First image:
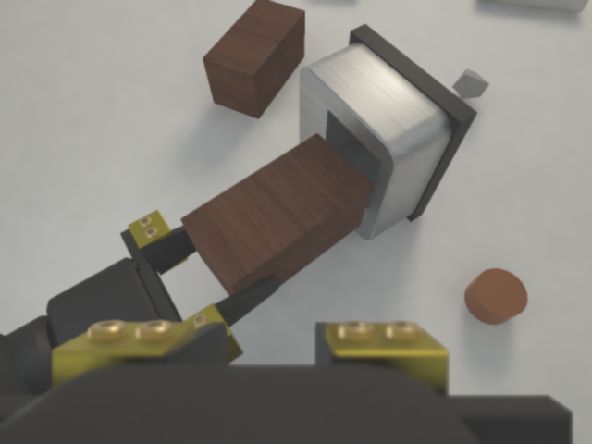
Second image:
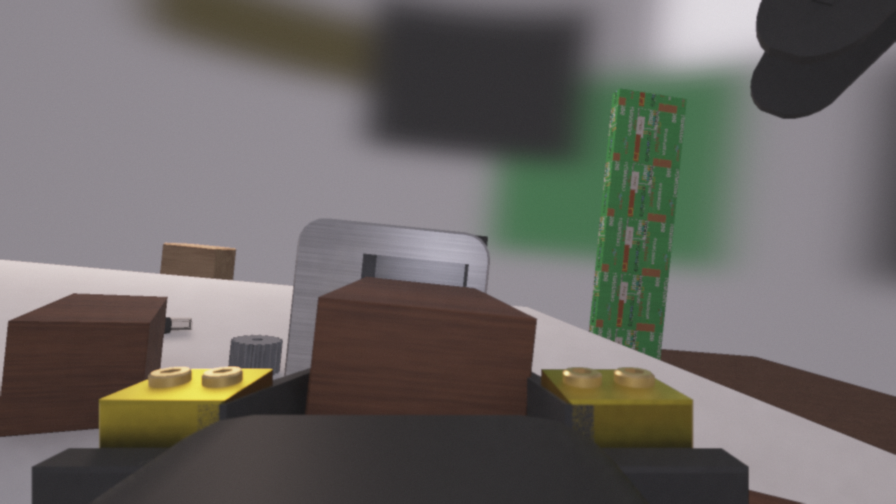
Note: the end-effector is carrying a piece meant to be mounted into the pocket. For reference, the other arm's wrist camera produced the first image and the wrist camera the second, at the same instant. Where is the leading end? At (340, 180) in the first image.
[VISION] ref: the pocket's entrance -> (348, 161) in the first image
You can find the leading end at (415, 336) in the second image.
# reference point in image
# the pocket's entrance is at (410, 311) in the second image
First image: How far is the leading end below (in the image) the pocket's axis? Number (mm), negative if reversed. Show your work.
Leading end at (340, 180), pocket at (348, 161)
Gap along the axis ≈ 7.4 mm
Pushed straight in, it lands at (350, 174)
Its miss has a component of 12.3 px down in the image
Scale that way ≈ 1.78 px/mm
Offset = 12.3 / 1.78 = 6.9 mm
So: 6.9

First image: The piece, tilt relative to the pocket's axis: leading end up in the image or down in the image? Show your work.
Leading end at (340, 180)
50 mm back along its center line: (269, 229)
If it were straight, that would be at (265, 224)
The difference has a component of 6.4 px down in the image
At about 1.89 px/mm, that's 6.4 / 1.89 = 3.4 mm
Its back end leans asin(3.4 / 50) = 4° that way, so its leading end points up in the image
So: up

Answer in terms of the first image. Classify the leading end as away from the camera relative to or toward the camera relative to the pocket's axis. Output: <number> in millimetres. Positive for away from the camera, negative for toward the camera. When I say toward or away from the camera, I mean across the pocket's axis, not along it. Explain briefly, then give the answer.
Leading end at (340, 180), pocket at (348, 161)
Gap along the axis ≈ 7.4 mm
Pushed straight in, it lands at (350, 174)
Its miss has a component of 4.8 px away from the camera
Scale that way ≈ 0.81 px/mm
Offset = 4.8 / 0.81 = 5.9 mm
So: 5.9

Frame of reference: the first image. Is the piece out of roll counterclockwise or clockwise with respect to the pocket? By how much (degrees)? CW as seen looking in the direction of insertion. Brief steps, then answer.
Across its leading end, its midline runs from (316, 158) to (366, 205)
Matched to the pocket, that would run from (316, 158) to (366, 205)
So it's rolled about 0°
So: 0°

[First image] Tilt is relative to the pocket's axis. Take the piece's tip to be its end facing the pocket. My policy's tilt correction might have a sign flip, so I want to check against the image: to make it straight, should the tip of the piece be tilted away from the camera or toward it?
The tip should be tilted toward the camera.

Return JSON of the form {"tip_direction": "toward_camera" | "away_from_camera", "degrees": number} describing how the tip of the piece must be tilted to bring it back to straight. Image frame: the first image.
{"tip_direction": "toward_camera", "degrees": 2}

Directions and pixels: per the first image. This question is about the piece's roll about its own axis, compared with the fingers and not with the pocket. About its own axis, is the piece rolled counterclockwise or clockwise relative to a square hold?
clockwise

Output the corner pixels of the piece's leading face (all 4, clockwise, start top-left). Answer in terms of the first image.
(318, 133), (372, 183), (360, 223), (315, 179)

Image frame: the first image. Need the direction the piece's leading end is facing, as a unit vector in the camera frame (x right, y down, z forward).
[0.78, -0.55, 0.30]

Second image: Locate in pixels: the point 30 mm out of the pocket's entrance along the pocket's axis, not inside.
(403, 322)

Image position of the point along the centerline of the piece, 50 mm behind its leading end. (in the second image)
(416, 370)

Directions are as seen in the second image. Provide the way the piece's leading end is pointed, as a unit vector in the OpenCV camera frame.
[-0.08, 0.00, 1.00]

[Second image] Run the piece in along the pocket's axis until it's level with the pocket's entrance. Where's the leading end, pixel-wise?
(416, 332)
